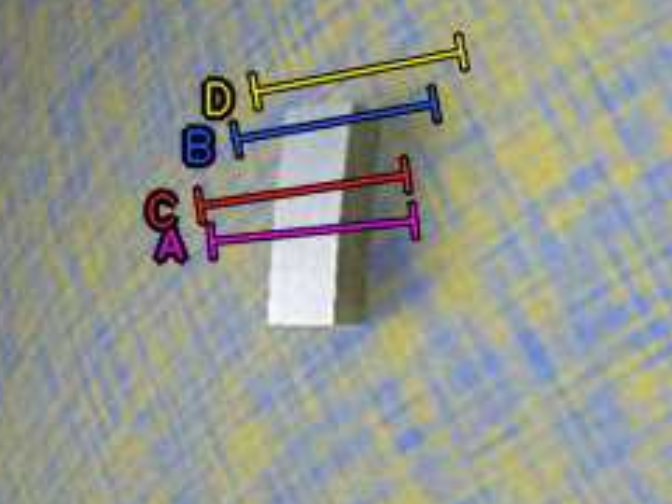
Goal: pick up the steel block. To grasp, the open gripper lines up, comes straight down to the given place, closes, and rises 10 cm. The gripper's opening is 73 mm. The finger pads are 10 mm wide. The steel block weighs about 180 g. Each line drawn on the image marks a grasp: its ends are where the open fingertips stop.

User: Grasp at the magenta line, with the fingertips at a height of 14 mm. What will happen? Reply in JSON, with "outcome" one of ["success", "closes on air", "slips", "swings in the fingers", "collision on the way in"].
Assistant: {"outcome": "success"}
